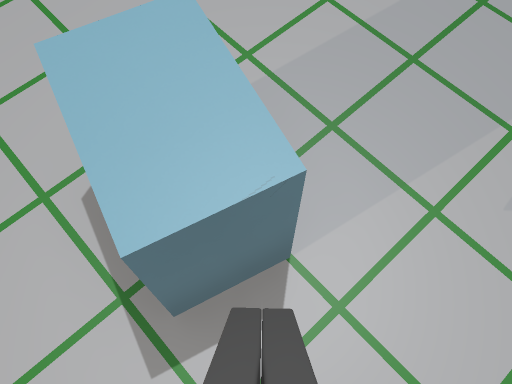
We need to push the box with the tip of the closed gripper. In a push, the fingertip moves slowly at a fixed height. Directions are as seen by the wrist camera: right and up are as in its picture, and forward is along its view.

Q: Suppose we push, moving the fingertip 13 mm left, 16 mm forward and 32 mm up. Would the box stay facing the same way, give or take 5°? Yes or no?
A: Yes

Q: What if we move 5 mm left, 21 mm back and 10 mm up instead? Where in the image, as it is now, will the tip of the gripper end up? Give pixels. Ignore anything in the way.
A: (236, 325)

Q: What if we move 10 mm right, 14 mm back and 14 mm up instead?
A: (310, 293)

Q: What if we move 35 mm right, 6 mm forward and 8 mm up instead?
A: (397, 300)

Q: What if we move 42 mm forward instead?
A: (259, 299)

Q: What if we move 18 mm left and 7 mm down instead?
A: (186, 368)

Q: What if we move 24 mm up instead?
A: (261, 242)
